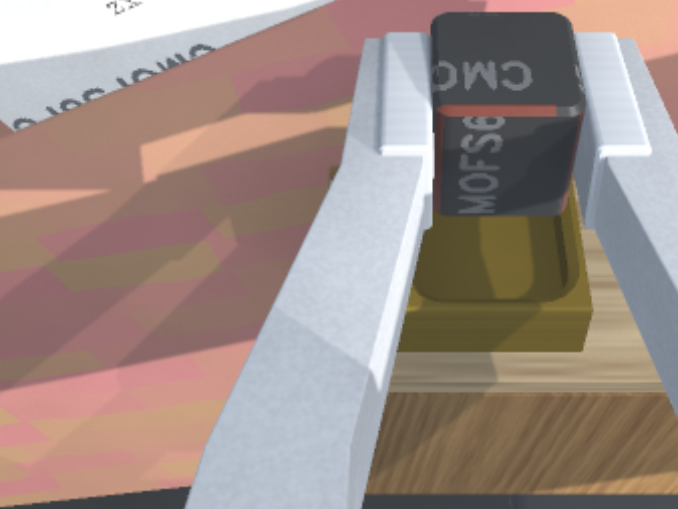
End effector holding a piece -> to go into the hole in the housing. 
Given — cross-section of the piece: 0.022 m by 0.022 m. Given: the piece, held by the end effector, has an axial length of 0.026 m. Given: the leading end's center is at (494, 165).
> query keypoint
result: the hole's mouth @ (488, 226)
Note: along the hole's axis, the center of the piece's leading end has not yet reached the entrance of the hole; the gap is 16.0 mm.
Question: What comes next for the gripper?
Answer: It's lined up and straight, so slide it straight in.
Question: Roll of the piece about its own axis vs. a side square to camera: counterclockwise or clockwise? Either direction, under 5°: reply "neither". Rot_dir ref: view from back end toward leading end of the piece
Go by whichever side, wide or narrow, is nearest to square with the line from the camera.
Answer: Counterclockwise
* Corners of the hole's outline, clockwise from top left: (412, 167), (555, 167), (573, 293), (412, 293)
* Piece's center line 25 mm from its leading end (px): (505, 60)
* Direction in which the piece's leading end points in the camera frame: [0.00, 0.71, 0.70]
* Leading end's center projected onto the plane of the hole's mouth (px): (489, 221)
